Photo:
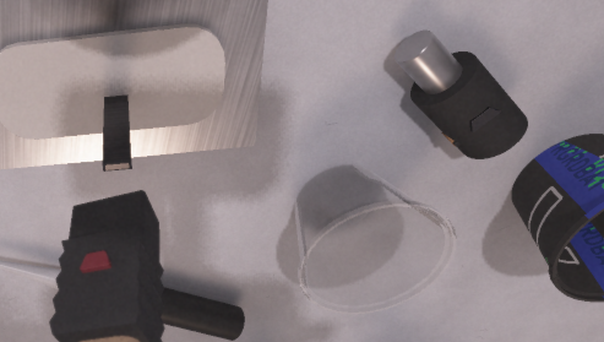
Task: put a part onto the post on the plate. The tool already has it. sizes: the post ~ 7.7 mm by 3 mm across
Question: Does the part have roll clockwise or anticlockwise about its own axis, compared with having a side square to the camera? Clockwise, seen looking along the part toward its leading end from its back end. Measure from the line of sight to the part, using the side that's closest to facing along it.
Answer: Anticlockwise
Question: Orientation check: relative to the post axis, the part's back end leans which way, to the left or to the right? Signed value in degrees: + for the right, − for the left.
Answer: -3
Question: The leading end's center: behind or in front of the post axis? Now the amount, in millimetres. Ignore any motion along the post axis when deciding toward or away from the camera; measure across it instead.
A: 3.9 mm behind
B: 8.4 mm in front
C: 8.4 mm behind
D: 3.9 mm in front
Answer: D
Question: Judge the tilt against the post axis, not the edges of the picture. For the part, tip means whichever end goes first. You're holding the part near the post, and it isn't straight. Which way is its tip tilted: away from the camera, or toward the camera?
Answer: toward
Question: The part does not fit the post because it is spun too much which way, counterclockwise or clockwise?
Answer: counterclockwise
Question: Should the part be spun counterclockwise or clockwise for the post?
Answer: Clockwise
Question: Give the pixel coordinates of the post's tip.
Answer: [117, 166]
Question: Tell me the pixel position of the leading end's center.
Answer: [116, 214]
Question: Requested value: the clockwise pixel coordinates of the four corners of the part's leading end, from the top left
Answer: [71, 205], [144, 188], [160, 223], [92, 237]
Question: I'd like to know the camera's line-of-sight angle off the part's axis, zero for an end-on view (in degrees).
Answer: 48°
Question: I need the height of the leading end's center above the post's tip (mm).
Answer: 26.5 mm
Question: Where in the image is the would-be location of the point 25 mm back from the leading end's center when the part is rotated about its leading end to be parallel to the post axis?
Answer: [117, 297]
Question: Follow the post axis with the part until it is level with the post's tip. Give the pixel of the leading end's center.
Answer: [116, 153]
